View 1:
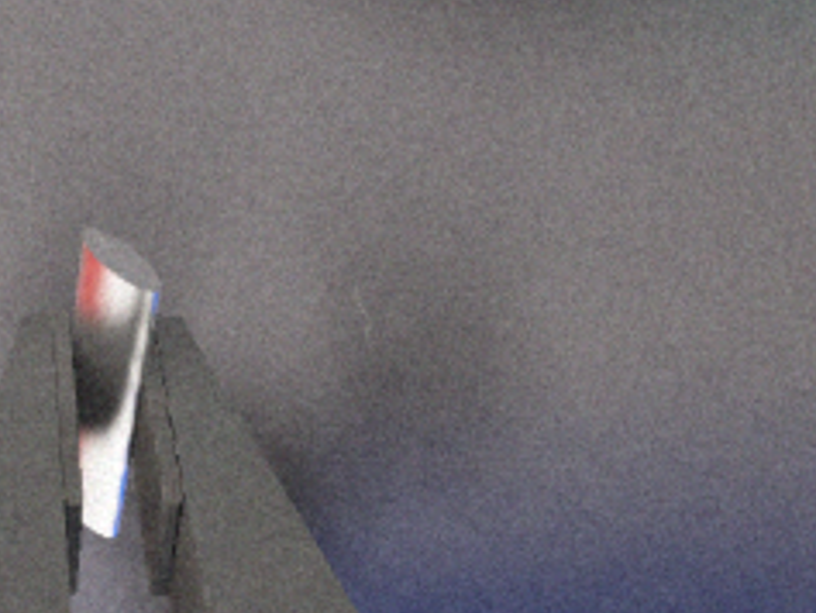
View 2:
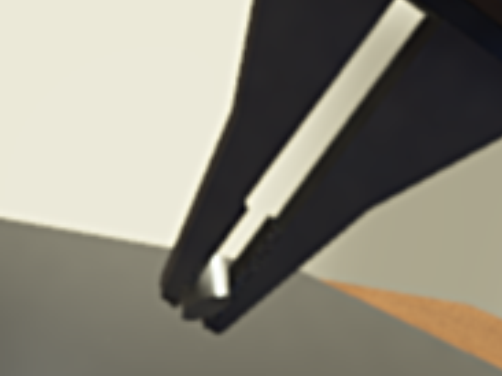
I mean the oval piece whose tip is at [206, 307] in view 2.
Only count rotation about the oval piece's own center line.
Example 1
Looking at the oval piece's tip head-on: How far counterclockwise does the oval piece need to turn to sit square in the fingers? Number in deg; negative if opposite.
31

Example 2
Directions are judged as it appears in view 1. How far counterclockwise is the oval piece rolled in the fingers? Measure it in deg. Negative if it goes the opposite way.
31
